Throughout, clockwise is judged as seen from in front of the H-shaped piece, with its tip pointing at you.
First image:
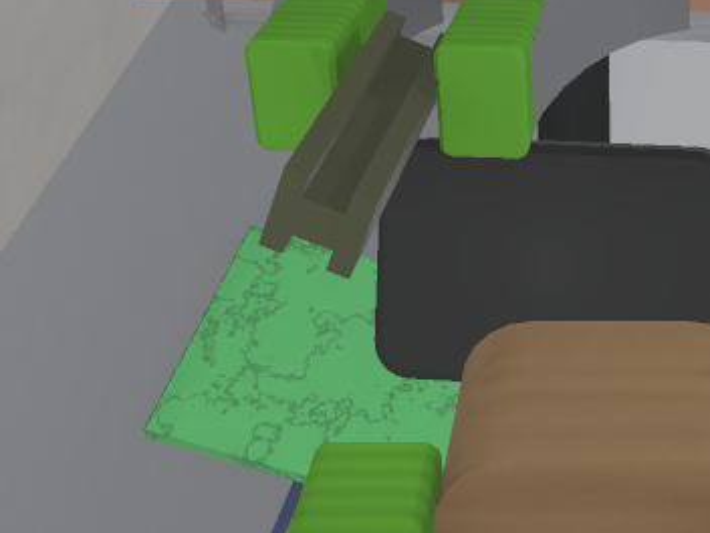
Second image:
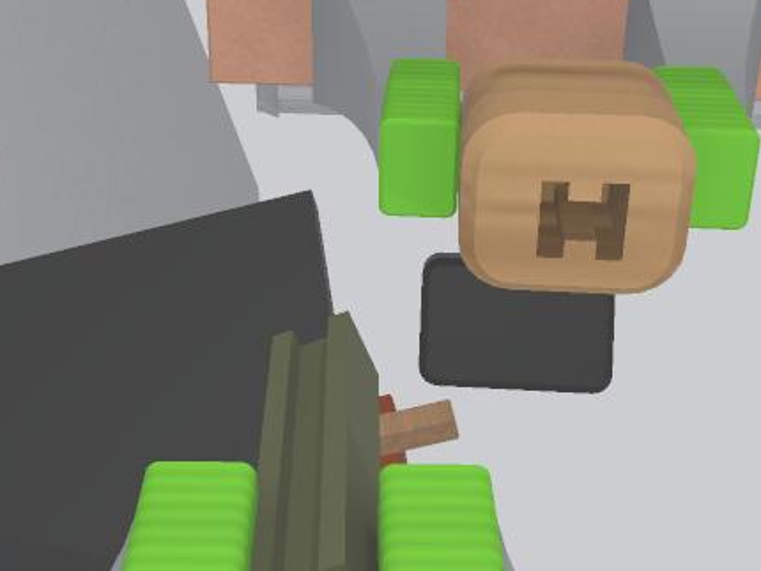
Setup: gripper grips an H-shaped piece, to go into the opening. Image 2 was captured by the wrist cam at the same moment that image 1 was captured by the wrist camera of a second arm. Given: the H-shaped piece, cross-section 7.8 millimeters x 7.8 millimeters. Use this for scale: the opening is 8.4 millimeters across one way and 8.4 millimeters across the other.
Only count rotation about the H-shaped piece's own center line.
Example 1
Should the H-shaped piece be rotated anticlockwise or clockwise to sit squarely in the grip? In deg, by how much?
Anticlockwise, 22°
